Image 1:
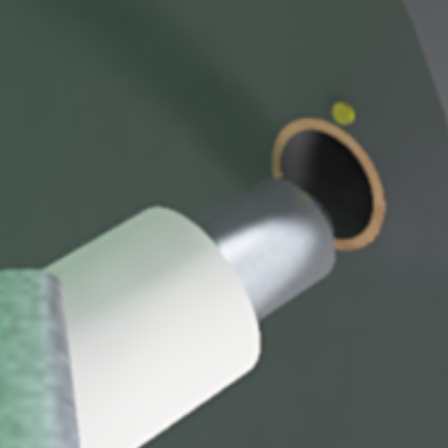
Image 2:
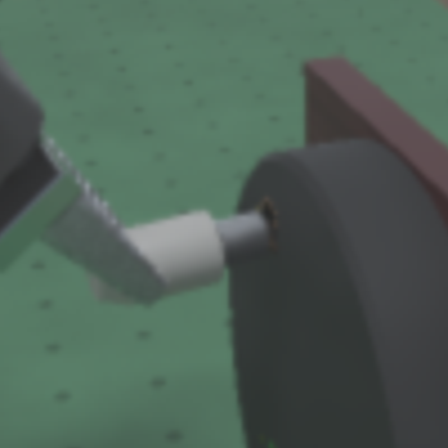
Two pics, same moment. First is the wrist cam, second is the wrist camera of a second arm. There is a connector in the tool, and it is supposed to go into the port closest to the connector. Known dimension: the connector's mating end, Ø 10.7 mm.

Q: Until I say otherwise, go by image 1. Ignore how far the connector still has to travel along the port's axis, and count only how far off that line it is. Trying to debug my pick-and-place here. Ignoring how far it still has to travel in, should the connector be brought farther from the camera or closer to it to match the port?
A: Closer

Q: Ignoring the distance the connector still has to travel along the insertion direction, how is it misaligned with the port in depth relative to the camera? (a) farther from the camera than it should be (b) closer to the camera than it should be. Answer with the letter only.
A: a

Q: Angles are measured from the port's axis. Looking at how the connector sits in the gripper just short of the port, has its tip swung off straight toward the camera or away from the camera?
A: Its tip has swung 6° toward the camera.

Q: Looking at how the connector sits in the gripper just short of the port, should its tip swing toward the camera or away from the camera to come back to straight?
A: Its tip should swing 6° away from the camera.

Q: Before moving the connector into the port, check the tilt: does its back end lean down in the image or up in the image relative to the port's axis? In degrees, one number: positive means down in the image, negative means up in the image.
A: +1

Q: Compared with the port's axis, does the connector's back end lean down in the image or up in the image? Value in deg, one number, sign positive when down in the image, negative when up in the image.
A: +1

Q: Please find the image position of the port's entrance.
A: (325, 185)

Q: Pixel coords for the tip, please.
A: (305, 220)

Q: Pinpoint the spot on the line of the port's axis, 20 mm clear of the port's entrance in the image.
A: (169, 279)

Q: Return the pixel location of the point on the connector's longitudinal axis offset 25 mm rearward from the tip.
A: (95, 353)

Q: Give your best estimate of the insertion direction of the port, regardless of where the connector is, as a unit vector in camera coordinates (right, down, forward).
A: [0.76, -0.42, 0.49]

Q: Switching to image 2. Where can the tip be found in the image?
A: (266, 233)

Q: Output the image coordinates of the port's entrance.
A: (269, 226)

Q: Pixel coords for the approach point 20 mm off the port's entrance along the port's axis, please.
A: (188, 239)

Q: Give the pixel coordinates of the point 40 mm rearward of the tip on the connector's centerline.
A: (101, 274)

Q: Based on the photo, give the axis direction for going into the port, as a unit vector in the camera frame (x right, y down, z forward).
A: [0.94, -0.10, 0.32]

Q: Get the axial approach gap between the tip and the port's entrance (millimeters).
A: 2.0 mm

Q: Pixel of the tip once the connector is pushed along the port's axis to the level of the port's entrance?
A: (274, 231)

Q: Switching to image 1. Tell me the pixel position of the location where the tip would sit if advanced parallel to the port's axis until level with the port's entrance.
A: (318, 212)
